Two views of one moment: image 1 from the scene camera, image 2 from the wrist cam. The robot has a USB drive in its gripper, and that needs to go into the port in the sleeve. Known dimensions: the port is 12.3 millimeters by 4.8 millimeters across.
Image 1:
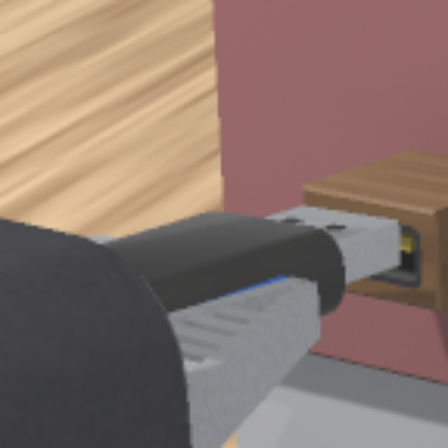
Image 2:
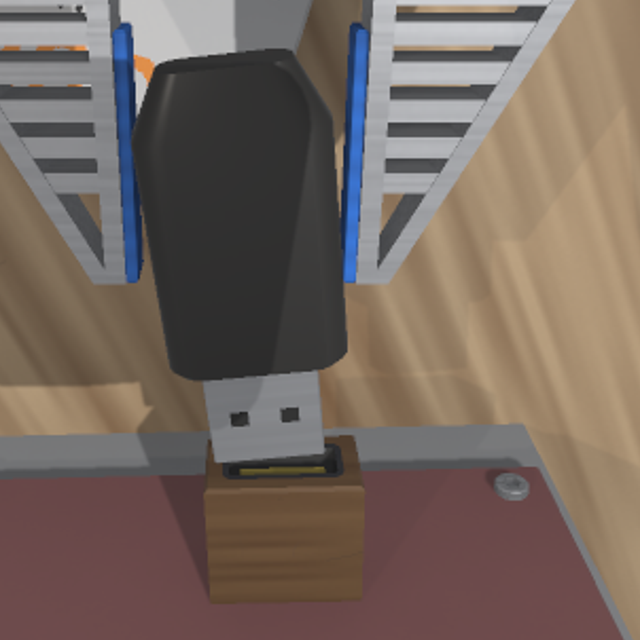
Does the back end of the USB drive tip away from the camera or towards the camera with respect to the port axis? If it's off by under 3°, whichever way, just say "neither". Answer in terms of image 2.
neither
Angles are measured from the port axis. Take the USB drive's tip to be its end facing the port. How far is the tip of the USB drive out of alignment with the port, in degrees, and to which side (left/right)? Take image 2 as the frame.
4 degrees, right
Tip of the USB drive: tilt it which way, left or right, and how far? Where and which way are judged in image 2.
4° to the left
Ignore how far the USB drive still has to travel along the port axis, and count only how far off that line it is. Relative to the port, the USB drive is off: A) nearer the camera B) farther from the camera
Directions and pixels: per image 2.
A
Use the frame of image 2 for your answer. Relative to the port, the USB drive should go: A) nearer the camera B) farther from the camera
B
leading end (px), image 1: [351, 235]
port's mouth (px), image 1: [368, 248]
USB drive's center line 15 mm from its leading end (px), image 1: [249, 268]
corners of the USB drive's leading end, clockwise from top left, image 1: [302, 204], [400, 219], [401, 265], [303, 249]
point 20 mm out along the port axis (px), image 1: [221, 298]
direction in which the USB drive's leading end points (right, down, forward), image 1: [0.58, -0.13, 0.80]
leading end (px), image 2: [269, 446]
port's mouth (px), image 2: [282, 461]
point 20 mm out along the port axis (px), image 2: [279, 305]
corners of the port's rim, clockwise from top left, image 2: [229, 449], [334, 447], [338, 473], [228, 475]
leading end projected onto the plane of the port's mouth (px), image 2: [270, 475]
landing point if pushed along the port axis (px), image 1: [378, 225]
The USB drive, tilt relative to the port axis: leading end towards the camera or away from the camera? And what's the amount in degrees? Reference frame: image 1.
5° away
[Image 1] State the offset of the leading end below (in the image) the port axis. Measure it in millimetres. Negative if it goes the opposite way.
-1.8
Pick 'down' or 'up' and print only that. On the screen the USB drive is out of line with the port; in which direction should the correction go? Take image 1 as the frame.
down
